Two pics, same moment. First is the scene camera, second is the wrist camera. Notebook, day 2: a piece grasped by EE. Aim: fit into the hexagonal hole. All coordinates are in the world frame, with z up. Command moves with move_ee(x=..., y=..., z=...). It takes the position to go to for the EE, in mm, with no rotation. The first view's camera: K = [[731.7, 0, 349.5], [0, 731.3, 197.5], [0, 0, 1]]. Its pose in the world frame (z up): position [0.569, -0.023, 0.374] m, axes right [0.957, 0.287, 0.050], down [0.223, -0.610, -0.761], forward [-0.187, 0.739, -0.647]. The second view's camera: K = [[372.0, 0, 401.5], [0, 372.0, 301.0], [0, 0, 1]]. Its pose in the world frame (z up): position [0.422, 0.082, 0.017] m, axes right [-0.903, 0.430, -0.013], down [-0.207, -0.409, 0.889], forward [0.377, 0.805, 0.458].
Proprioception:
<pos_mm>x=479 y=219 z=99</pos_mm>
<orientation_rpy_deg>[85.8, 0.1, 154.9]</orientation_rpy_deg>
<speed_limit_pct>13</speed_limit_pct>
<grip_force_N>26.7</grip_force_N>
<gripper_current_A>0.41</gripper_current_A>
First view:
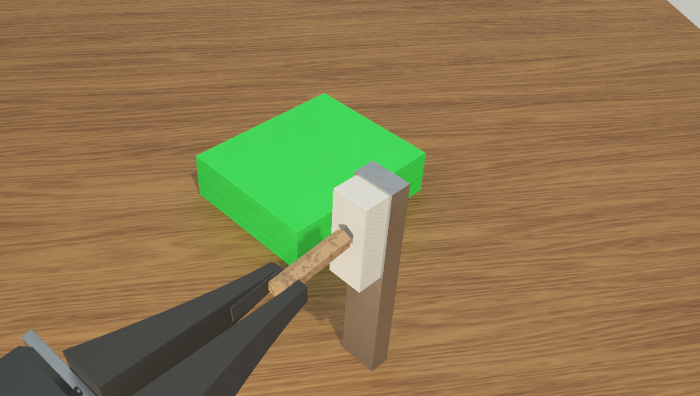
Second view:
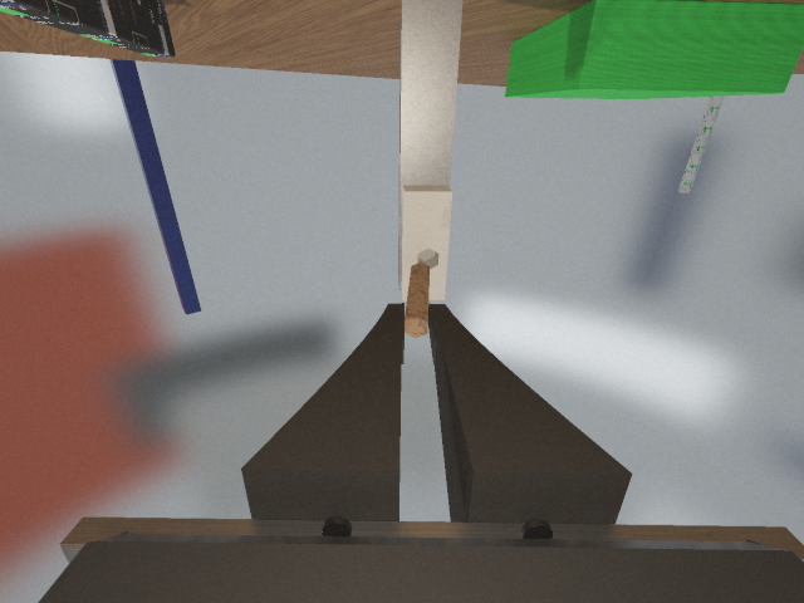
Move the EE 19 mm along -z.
move_ee(x=479, y=219, z=80)
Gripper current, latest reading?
0.41 A
